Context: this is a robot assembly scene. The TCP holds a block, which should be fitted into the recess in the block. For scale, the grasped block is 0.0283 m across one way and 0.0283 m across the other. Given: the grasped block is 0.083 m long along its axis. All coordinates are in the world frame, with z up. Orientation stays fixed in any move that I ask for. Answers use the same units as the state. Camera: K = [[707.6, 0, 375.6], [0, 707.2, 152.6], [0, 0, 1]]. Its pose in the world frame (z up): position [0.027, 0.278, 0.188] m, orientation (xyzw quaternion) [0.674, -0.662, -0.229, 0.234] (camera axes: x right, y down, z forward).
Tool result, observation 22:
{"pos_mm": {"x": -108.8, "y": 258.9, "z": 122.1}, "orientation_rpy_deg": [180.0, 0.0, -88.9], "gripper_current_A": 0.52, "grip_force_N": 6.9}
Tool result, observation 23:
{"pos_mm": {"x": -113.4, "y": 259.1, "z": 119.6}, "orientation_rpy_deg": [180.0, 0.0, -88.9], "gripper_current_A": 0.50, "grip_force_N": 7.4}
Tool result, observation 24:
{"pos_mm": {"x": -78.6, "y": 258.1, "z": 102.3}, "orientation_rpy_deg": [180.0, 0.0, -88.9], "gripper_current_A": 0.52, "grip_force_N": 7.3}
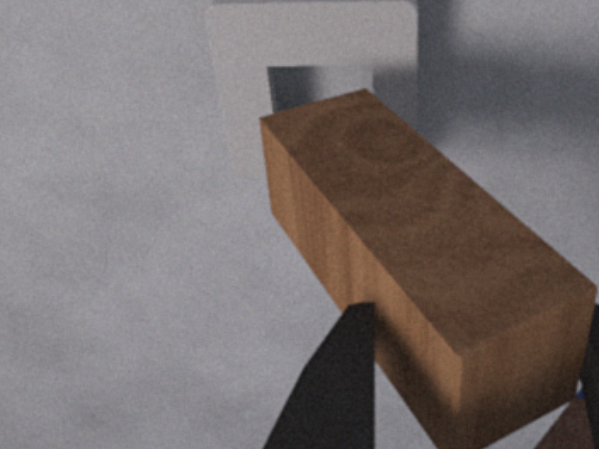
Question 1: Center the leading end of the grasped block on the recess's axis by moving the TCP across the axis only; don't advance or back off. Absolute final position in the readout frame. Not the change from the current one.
{"x": -83.5, "y": 258.1, "z": 102.3}

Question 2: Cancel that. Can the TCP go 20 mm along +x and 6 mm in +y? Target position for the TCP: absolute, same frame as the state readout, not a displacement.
{"x": -58.6, "y": 264.1, "z": 102.3}
